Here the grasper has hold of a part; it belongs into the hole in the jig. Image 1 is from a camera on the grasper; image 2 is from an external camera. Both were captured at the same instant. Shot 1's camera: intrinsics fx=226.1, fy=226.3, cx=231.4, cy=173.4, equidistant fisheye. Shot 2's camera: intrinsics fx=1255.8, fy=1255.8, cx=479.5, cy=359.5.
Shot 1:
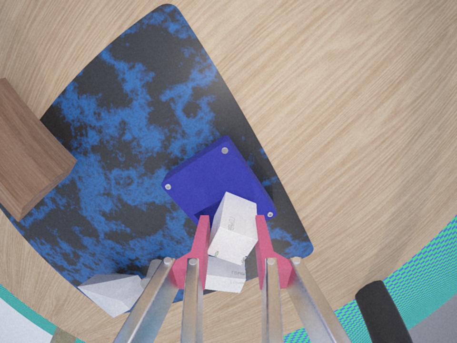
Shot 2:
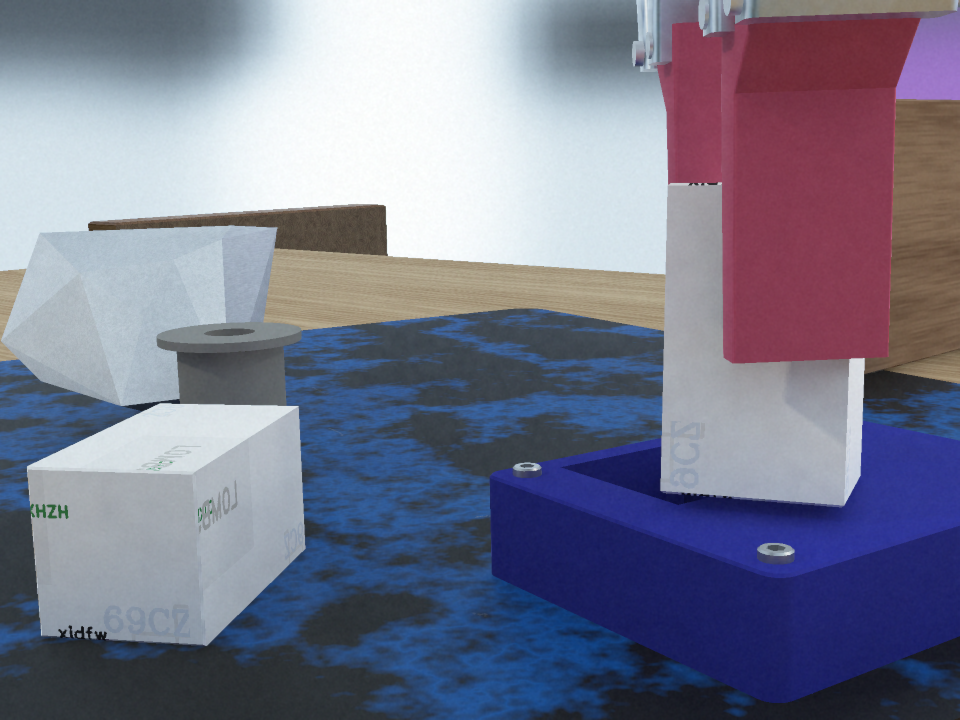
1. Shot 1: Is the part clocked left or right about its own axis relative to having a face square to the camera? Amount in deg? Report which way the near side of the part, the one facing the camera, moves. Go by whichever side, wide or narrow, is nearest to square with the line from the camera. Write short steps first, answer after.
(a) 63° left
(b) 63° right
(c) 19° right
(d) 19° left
Across its leading end, its midline runs from (220, 204) to (249, 215)
Square to the camera, that would run from (218, 208) to (250, 211)
So it's rolled about 19° right
So: c
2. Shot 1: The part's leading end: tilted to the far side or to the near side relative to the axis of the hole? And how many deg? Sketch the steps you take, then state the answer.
If it were straight, the part would be seen about 36° from end-on
It's seen about 34° from end-on
Its tail end leans 36 - 34 = 2° to the near side, so its leading end points to the far side
So: far side, 2°
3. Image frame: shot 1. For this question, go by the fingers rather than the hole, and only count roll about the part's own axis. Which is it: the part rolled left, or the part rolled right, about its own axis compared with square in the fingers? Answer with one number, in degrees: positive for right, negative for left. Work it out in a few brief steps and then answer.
Across its leading end, its midline runs from (220, 204) to (249, 215)
Square in the fingers, that would run from (218, 209) to (250, 210)
So it's rolled about 23° right
So: 23
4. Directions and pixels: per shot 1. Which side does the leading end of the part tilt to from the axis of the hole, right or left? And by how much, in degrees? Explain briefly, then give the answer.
Leading end at (234, 209)
30 mm back along its center line: (232, 232)
If it were straight, that would be at (236, 233)
The difference has a component of 3.5 px left
At about 1.36 px/mm, that's 3.5 / 1.36 = 2.6 mm
Its tail end leans asin(2.6 / 30) = 5° that way, so its leading end points right
So: right, 5°
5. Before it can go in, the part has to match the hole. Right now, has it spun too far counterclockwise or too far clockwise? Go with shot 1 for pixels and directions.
counterclockwise
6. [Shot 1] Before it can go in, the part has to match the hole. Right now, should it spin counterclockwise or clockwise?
clockwise
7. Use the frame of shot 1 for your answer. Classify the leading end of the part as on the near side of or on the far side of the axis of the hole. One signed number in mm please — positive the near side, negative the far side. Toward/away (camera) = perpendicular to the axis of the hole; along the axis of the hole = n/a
10.5
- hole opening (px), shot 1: (216, 218)
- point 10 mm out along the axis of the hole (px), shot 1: (216, 225)
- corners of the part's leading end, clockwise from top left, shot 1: (226, 191), (256, 203), (242, 226), (214, 215)
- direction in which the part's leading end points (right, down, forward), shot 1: [0.06, -0.41, 0.91]
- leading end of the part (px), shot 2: (764, 485)
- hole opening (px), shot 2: (681, 470)
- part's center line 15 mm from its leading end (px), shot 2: (767, 391)
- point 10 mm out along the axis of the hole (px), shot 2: (681, 413)
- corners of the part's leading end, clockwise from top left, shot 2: (660, 493), (697, 466), (860, 477), (844, 508)
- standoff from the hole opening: 1.4 mm
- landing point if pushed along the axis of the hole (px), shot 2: (764, 493)
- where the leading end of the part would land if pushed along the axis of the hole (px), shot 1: (234, 208)
